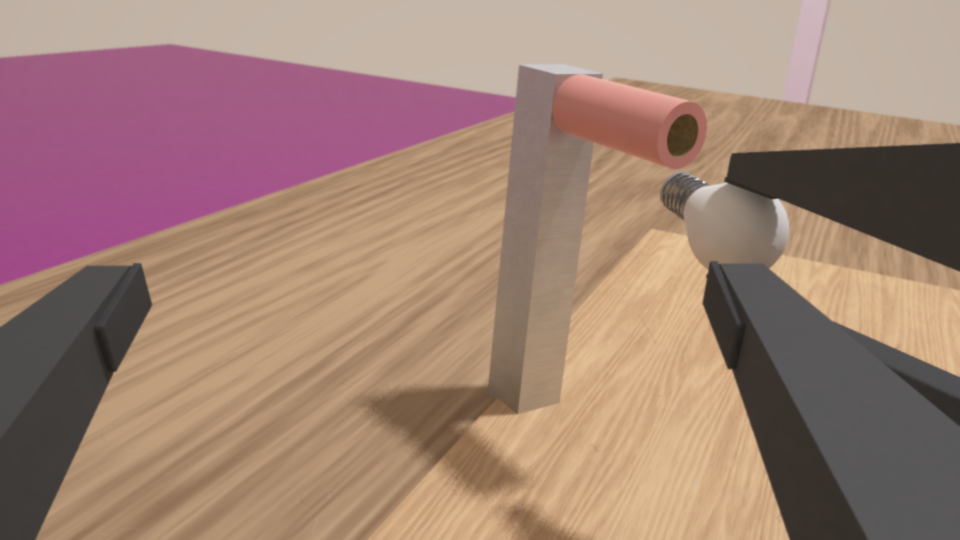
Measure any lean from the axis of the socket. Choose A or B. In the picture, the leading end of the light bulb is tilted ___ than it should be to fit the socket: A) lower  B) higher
B
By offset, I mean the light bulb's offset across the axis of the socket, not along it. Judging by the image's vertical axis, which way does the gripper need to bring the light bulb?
Up
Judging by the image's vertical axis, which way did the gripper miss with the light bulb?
Down
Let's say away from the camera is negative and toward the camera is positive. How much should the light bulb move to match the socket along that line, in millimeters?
-2.5 mm
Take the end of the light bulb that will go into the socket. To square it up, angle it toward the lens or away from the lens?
Toward the lens
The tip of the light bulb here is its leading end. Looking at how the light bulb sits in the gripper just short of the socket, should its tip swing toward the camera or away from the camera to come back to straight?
Its tip should swing 6° toward the camera.
